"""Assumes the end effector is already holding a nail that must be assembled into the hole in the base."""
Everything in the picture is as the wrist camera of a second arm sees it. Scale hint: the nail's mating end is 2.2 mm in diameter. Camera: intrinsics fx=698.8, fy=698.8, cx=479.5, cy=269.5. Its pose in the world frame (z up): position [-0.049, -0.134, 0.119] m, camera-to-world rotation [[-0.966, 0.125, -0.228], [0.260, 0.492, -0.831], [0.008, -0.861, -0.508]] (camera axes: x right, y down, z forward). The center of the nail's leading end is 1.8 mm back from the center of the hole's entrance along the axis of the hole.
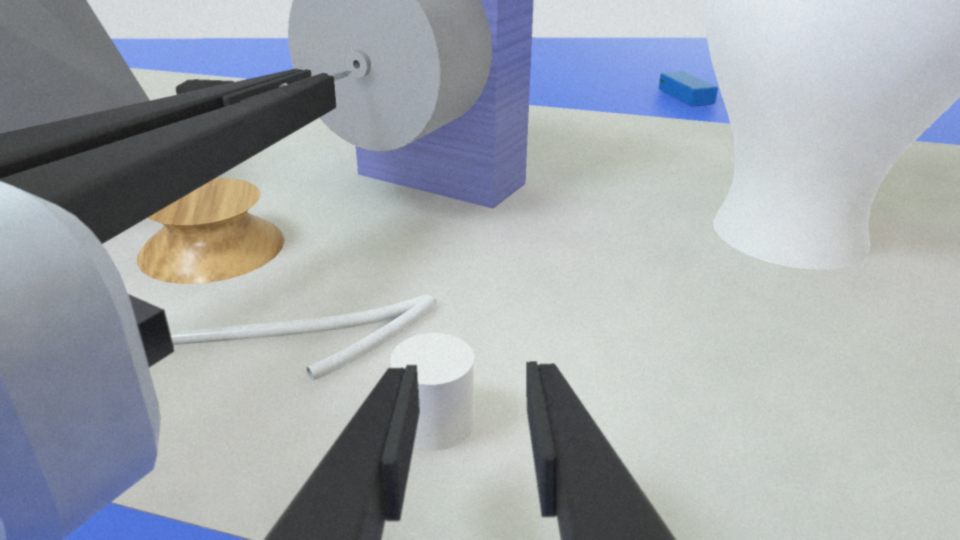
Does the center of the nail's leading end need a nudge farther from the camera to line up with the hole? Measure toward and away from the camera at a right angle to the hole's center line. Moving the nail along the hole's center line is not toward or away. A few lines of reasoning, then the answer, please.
Tip at (351, 71), hole at (356, 64)
Gap along the axis ≈ 1.8 mm
Pushed straight in, it lands at (355, 70)
Its miss has a component of 3.4 px farther from the camera
Scale that way ≈ 2.25 px/mm
Offset = 3.4 / 2.25 = 1.5 mm
=> No
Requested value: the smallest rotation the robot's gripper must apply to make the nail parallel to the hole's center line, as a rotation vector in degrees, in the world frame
[-1, 1, 0]
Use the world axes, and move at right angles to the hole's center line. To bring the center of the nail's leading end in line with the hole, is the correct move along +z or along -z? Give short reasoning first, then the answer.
Move down in the image ≈ -1.6 mm, along [-0.26, 0.26, -0.93]
Move farther from the camera ≈ -1.5 mm, along [0.66, -0.65, -0.37]
z: -1.6 × -0.93 + -1.5 × -0.37 = 2.0 mm
=> +z
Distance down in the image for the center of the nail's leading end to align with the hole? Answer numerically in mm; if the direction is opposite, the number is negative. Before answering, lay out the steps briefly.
Tip at (351, 71), hole at (356, 64)
Gap along the axis ≈ 1.8 mm
Pushed straight in, it lands at (355, 70)
Its miss has a component of 5.2 px down in the image
Scale that way ≈ 3.16 px/mm
Offset = 5.2 / 3.16 = 1.6 mm
=> -1.6
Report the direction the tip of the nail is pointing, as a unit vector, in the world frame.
[-0.70, -0.71, -0.02]
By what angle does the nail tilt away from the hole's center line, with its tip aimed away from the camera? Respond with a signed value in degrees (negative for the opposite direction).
1
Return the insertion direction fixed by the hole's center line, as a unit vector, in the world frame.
[-0.70, -0.71, 0.00]
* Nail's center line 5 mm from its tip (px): (341, 74)
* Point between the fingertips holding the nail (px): (319, 87)
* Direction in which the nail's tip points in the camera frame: [0.50, -0.42, 0.76]
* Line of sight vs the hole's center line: 42°
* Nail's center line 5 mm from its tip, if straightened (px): (341, 75)
